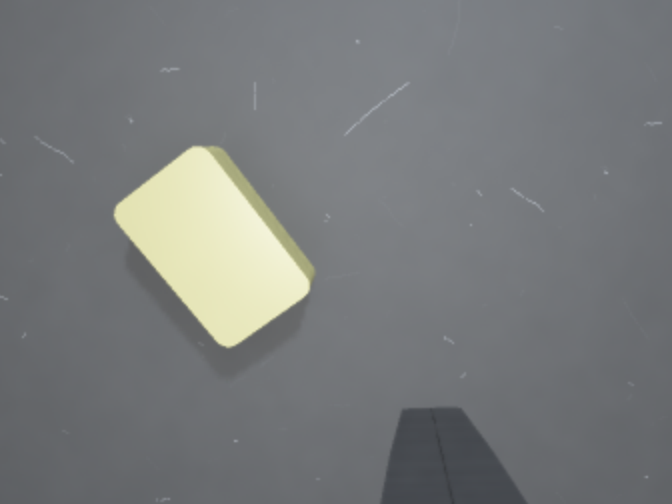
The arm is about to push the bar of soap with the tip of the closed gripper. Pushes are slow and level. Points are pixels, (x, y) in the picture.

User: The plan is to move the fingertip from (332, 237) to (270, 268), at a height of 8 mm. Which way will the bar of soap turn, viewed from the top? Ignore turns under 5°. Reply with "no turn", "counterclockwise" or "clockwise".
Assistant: clockwise

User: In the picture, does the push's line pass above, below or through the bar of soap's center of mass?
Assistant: Below it

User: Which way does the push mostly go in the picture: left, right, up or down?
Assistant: left
